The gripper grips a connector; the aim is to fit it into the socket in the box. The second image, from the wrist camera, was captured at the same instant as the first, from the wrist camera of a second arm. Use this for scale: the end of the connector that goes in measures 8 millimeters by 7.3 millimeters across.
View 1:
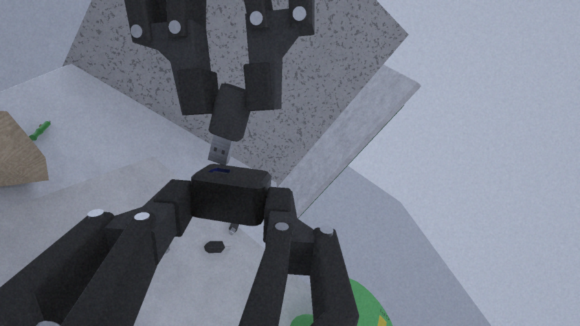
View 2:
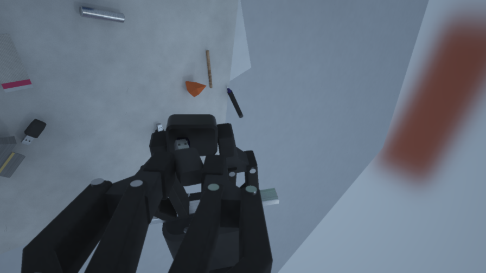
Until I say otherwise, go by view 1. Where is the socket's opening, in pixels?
x=220, y=170
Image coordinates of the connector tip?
x=219, y=160
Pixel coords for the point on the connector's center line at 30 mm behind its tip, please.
x=236, y=93
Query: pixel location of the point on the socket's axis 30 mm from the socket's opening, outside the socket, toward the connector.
x=223, y=100
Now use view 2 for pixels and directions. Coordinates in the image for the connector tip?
x=180, y=144
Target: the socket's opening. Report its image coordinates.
x=182, y=142
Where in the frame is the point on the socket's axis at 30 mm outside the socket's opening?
x=180, y=171
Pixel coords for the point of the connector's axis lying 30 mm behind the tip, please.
x=192, y=175
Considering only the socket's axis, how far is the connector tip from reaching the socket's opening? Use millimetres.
4.2 mm
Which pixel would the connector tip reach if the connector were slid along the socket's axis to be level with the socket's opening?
x=180, y=141
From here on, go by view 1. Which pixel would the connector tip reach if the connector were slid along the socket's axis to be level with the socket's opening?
x=219, y=169
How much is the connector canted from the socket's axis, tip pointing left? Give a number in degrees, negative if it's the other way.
10.5
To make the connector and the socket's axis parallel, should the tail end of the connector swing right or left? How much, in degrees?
left, 10.5°
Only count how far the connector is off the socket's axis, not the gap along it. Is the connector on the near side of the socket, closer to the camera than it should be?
No
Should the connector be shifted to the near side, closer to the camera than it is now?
Yes
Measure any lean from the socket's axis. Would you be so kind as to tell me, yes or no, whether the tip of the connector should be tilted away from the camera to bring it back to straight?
No
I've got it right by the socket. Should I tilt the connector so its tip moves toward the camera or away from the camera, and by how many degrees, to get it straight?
Tip toward the camera, 7.7°
